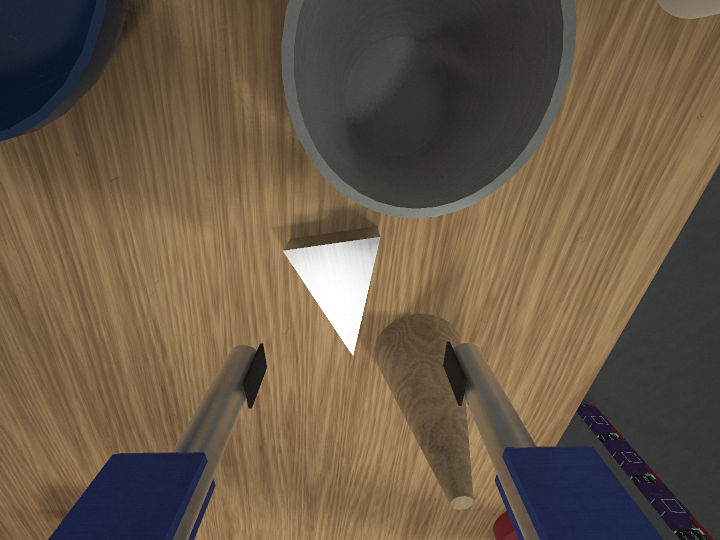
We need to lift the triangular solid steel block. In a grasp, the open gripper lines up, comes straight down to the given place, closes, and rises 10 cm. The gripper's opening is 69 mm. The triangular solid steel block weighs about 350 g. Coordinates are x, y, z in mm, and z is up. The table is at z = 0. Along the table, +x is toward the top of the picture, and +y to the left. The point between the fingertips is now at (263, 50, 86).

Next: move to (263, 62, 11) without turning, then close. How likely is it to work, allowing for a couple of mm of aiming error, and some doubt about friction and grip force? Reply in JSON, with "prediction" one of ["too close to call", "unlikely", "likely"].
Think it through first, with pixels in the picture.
Open fingertips: (279, 272) and (391, 272)
Their height above the table: 11 mm
Way in: clear.
The fingers overlap it by 10 mm from their tips.
Width at the pads: 43 mm
Once gripped, the pads press on it about 20° from head-on.
Weight: about 350 g
Center of mass: (340, 278), 4 mm horizontally from the middle of where it's gripped
The pads can hold that.
Answer: {"prediction": "likely"}
